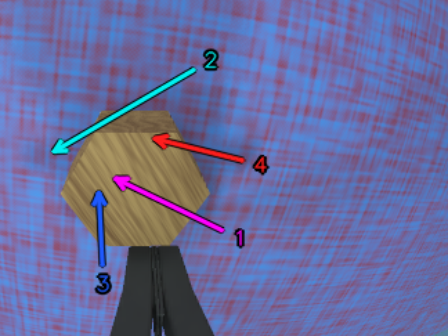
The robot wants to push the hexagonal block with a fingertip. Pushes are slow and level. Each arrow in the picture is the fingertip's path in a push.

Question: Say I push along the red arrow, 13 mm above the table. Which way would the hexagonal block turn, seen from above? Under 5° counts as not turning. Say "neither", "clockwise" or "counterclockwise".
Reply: counterclockwise
